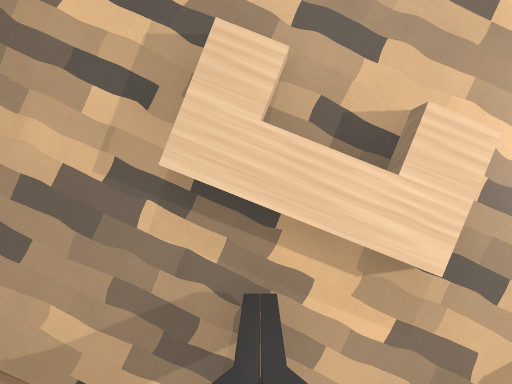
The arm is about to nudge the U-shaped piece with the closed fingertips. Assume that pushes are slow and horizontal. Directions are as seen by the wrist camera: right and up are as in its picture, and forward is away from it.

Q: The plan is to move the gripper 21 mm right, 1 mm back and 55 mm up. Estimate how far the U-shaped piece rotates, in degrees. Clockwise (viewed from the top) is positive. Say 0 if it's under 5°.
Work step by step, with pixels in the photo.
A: The push goes from (260, 311) to (311, 176).
In the photo, it goes mostly up.
The center of mass is at (321, 160).
The push's line passes through the center of mass.
Pushing up, through the center of mass, slides it with almost no turn.
Answer: 0

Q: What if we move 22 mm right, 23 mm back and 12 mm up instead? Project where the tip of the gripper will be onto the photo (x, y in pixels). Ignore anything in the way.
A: (325, 297)

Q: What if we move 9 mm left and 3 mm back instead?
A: (238, 313)

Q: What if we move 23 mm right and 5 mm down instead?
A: (317, 323)
